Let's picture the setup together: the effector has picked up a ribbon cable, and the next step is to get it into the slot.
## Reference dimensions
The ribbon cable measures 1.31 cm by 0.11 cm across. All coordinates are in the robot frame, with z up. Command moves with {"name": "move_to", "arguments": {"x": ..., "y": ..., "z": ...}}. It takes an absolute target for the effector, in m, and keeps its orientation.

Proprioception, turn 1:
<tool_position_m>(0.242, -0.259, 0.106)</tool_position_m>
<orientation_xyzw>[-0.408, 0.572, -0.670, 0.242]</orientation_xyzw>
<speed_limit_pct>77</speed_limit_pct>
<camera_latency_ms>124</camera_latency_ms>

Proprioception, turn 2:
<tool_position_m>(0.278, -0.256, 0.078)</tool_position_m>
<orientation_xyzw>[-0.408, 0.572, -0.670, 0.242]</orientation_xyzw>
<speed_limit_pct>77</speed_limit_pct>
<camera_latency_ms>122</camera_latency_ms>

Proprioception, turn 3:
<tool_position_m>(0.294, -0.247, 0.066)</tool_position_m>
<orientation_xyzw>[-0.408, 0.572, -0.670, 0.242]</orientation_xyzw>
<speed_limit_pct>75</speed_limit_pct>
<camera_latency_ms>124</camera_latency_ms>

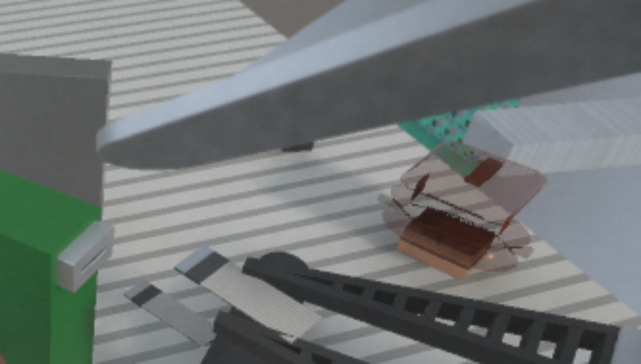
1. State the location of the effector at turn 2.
(0.278, -0.256, 0.078)
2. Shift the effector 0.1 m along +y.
{"name": "move_to", "arguments": {"x": 0.294, "y": -0.147, "z": 0.066}}
